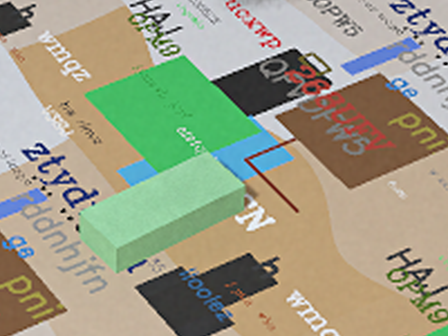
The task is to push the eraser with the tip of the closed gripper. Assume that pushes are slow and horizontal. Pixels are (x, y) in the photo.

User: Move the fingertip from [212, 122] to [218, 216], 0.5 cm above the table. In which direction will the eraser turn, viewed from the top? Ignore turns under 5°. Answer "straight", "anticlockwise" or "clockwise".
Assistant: clockwise
